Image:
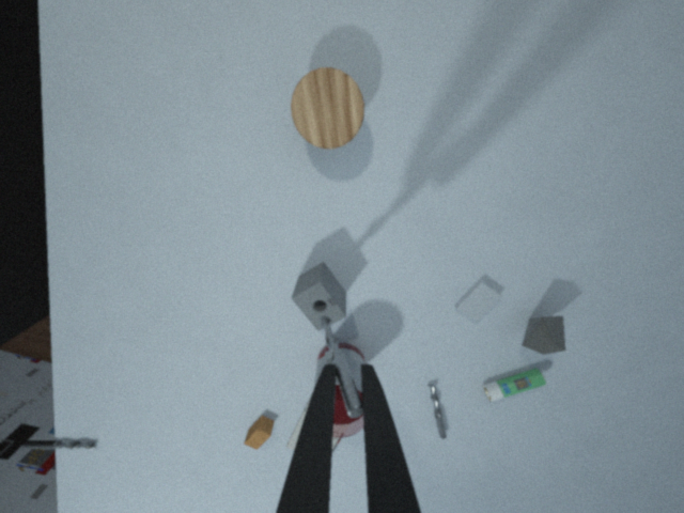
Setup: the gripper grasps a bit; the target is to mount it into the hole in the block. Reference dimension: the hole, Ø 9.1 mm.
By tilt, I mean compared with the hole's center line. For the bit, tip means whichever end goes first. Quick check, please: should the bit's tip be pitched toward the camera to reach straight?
Yes
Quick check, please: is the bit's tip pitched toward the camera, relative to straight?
No
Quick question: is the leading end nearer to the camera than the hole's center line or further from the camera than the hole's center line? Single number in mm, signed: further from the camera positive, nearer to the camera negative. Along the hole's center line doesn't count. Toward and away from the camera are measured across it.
3.2
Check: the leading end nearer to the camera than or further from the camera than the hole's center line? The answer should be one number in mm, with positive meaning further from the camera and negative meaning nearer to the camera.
3.2
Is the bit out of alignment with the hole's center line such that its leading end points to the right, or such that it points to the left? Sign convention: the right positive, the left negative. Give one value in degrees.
-15
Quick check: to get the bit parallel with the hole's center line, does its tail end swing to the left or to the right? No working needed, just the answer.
Left
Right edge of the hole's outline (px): (326, 307)
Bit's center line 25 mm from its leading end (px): (333, 342)
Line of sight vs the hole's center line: 35°
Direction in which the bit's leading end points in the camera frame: [-0.27, -0.35, 0.90]
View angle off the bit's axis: 37°
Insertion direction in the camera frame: [0.00, -0.38, 0.92]
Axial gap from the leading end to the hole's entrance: 7.9 mm
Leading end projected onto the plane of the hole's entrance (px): (325, 311)
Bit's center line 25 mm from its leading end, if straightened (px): (321, 344)
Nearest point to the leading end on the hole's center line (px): (318, 313)
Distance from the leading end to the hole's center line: 5.4 mm
